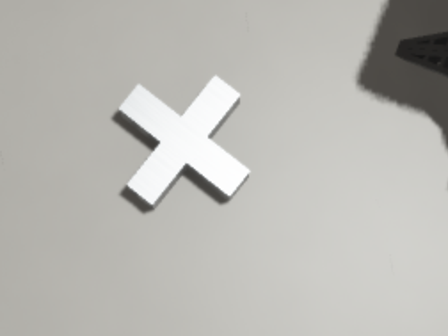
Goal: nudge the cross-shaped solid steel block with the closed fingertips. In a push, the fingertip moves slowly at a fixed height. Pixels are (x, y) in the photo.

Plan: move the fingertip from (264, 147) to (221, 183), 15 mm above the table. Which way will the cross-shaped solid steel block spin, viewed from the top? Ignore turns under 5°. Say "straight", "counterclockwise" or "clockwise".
clockwise
